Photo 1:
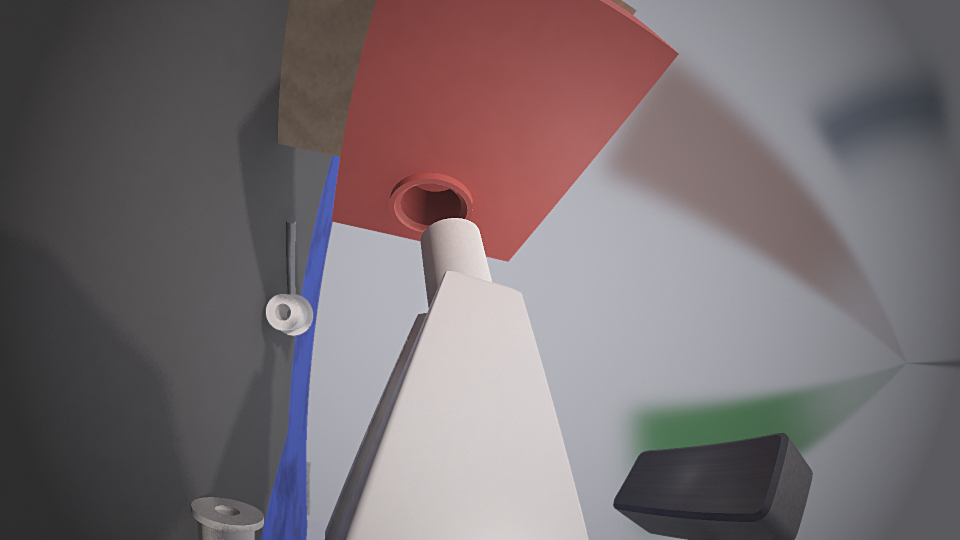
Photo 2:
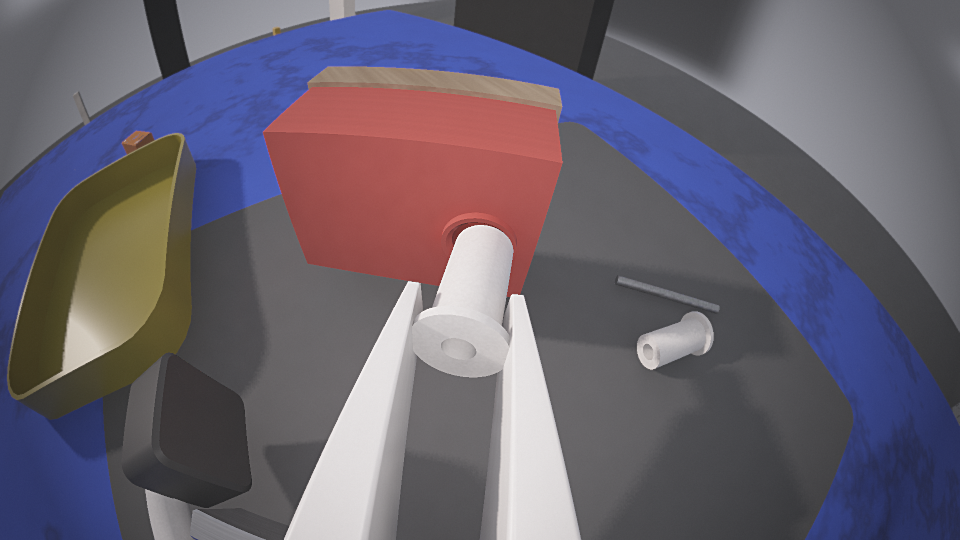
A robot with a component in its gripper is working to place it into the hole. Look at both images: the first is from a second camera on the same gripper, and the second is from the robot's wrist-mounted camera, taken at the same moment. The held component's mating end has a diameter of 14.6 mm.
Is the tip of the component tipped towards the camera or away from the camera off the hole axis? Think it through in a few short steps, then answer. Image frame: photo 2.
If it were straight, the component would be seen about 48° from end-on
It's seen about 39° from end-on
Its back end leans 48 - 39 = 9° towards the camera, so its tip points away from the camera
Answer: Away
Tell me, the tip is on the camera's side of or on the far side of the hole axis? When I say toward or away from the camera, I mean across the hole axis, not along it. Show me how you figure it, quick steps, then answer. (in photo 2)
Photo 2: tip at [484, 249], hole at [478, 246]
Photo 1: tip at [450, 238], hole at [430, 210]
Let g be the gap along the axis, d the offset away from photo 2's camera, and s the offset to the right in photo 2
s ≈ 1.6 mm
In photo 2 it looks 0.5 mm out along the axis: 0.74 g + 0.68 d - 0.01 s = 0.5
In photo 1 it looks 5.4 mm across the axis (right is positive): -0.97 d - 0.23 s = 5.4
Solving: g = 6.2 mm, d = -5.9 mm
Answer: Camera's side
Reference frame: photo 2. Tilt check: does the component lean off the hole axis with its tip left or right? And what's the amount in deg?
4° right
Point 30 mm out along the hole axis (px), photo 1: [421, 321]
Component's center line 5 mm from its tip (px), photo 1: [453, 255]
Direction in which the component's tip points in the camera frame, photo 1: [-0.19, -0.82, 0.55]
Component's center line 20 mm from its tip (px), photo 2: [469, 308]
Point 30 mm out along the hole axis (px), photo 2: [462, 344]
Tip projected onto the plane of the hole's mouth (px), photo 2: [486, 232]
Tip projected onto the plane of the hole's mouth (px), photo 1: [451, 219]
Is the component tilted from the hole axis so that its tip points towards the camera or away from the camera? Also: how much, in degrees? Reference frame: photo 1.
1° away
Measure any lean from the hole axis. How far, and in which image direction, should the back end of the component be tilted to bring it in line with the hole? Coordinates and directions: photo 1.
9° to the left
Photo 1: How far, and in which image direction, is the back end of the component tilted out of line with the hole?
9° to the right
